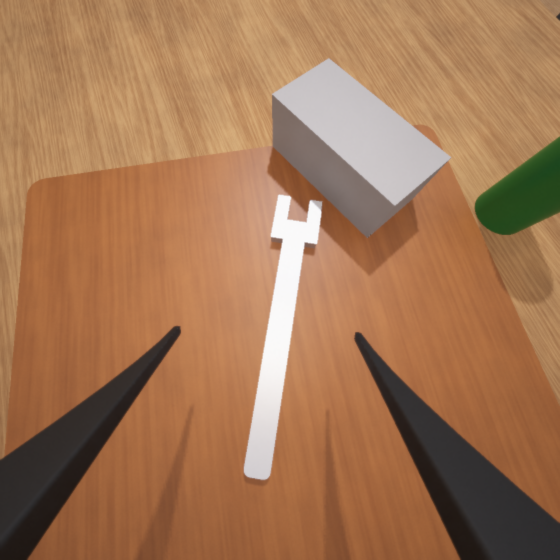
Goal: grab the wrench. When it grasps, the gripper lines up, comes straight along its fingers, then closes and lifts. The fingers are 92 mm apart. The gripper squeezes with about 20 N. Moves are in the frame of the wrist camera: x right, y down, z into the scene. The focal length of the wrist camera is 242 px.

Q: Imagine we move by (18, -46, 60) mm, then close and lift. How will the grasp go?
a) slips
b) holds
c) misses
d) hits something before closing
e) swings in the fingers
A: c

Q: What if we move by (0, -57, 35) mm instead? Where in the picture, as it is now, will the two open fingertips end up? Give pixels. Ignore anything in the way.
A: (201, 233) and (338, 239)

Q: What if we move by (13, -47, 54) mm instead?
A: (227, 251) and (349, 256)
